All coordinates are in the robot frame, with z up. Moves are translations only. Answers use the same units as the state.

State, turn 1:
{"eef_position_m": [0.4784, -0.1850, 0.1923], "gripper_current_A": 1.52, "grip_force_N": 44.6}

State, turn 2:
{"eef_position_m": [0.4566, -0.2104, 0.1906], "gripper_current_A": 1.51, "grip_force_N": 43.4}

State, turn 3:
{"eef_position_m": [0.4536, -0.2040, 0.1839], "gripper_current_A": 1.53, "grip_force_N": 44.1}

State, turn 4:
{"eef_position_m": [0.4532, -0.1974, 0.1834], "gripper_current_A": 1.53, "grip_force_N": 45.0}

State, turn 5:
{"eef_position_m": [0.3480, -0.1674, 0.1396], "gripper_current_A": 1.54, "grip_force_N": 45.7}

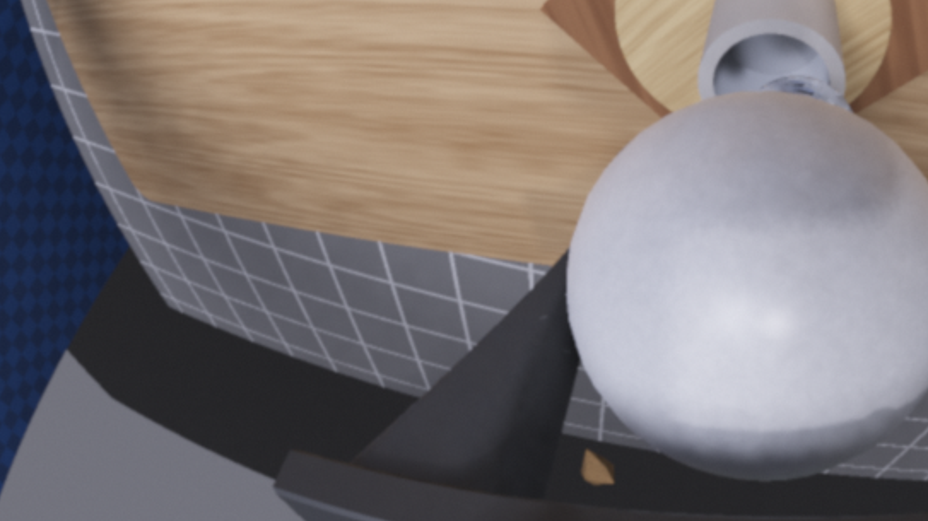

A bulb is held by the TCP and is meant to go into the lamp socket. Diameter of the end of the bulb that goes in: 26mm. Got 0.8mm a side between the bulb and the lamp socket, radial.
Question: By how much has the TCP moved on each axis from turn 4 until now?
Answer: [-0.1052, 0.0300, -0.0438]
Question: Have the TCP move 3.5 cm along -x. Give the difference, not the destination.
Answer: [-0.0350, 0.0000, 0.0000]
